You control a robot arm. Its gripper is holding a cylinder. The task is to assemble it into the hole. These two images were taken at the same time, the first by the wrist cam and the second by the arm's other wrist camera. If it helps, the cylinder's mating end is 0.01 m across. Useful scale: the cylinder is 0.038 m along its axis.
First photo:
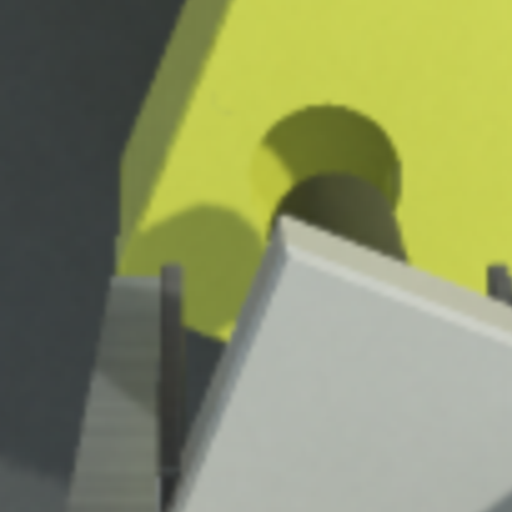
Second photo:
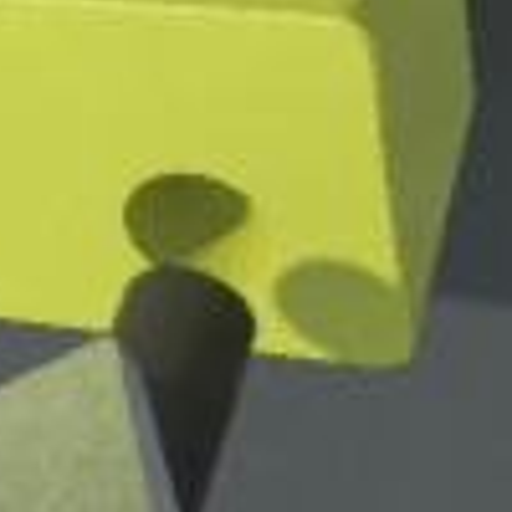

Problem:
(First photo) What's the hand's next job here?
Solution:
Move the cylinder 2 mm towards the camera. Then slide it straight in.
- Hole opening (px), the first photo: (325, 180)
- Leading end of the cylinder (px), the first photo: (333, 237)
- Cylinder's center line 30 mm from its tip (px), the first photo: (364, 402)
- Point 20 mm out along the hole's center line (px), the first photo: (348, 270)
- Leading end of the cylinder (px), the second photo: (189, 314)
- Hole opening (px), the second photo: (200, 233)
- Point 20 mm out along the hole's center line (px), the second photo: (126, 439)
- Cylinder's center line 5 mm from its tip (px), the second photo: (171, 367)
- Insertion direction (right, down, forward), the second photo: [0.33, -0.54, 0.77]
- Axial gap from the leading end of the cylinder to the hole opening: 9 mm
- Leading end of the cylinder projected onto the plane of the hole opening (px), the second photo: (219, 230)
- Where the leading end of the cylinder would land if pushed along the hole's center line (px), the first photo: (324, 200)
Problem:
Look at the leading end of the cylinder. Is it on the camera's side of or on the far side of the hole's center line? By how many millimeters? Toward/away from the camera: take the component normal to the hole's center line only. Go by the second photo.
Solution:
Camera's side, 1 mm
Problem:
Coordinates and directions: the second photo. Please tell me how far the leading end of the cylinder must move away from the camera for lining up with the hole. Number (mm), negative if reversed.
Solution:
1
